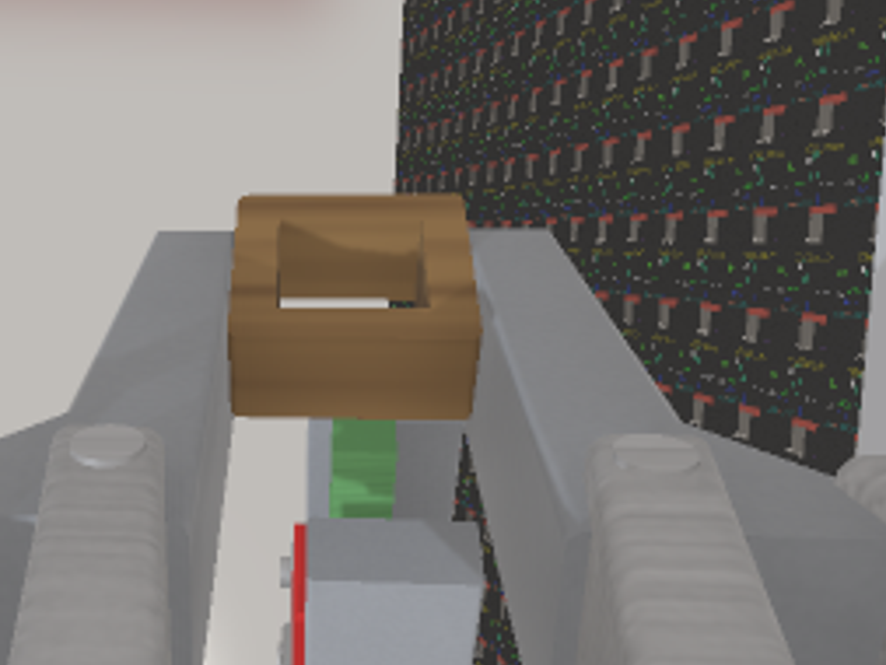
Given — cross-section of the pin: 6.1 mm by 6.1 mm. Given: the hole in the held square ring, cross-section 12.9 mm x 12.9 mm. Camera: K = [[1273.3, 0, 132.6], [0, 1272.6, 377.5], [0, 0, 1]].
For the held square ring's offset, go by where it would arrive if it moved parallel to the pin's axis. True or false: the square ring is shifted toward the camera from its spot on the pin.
False
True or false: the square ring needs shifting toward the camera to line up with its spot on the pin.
True
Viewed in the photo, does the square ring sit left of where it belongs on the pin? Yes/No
Yes
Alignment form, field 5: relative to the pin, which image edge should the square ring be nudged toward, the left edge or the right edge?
Right edge
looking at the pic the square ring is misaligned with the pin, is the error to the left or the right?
to the left
